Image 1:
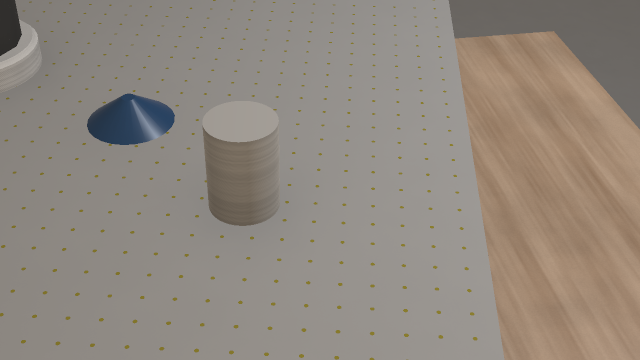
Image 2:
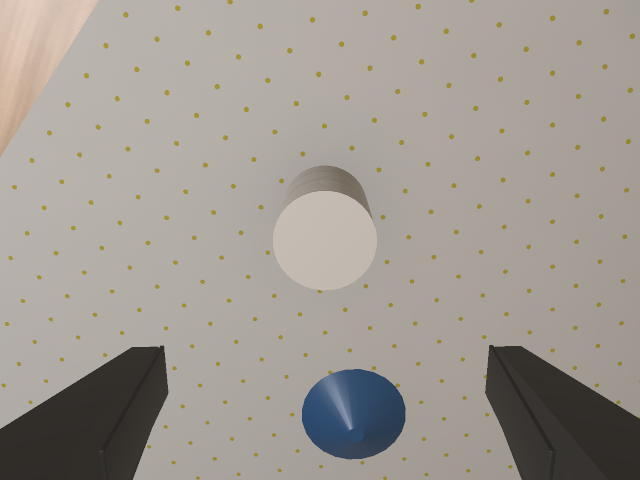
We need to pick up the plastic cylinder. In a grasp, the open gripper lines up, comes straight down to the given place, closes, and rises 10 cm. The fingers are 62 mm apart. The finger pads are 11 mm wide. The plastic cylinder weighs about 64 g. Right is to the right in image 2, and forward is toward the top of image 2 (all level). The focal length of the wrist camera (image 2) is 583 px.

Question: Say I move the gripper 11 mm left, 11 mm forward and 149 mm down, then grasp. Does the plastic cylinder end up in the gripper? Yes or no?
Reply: No
